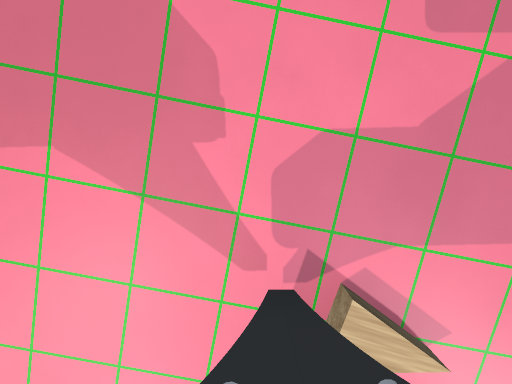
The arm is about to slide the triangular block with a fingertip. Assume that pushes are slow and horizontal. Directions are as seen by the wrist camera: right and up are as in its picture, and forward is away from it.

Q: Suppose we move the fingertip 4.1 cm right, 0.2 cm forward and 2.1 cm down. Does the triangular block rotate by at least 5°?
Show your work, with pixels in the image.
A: The push goes from (280, 296) to (361, 336).
In the image, it goes mostly right.
The center of mass is at (368, 337).
The push's line passes through the center of mass.
Pushing right, through the center of mass, slides it with almost no turn.
Answer: No
